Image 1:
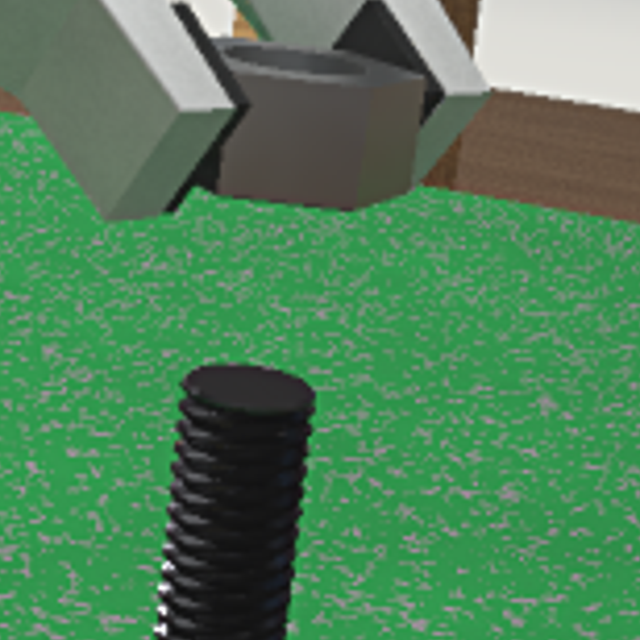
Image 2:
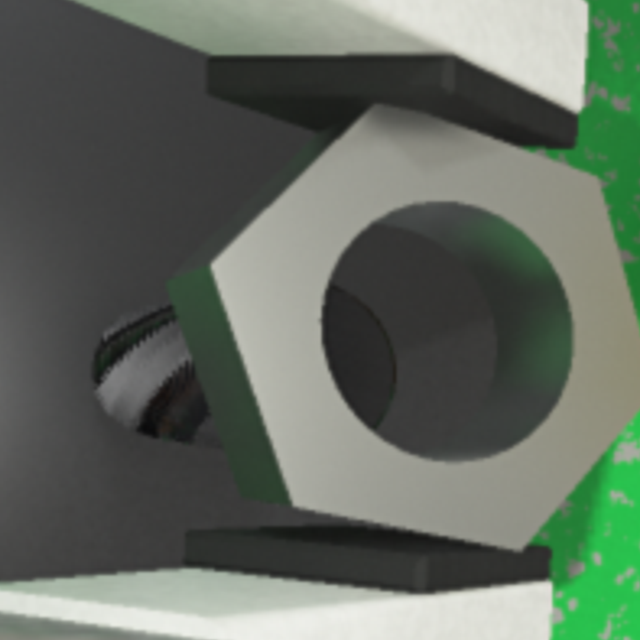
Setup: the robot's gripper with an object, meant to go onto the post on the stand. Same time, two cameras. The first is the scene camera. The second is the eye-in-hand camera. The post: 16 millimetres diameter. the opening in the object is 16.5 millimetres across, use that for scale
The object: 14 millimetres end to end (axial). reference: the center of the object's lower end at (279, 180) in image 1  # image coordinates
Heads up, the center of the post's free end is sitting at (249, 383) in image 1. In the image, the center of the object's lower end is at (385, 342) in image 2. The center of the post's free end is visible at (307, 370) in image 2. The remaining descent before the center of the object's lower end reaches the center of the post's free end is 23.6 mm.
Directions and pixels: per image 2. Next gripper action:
Shift the object 0.8 mm to the right and 1.9 mm toward the bottom of the picture. Then slide it straight on.
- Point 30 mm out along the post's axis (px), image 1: (279, 126)
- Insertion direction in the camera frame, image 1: [-0.11, 0.96, 0.25]
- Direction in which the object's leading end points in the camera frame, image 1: [-0.13, 0.96, 0.24]
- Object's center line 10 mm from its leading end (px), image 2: (434, 335)
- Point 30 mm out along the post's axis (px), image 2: (428, 368)
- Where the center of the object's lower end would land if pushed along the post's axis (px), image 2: (296, 347)
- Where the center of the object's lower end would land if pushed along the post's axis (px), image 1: (255, 379)
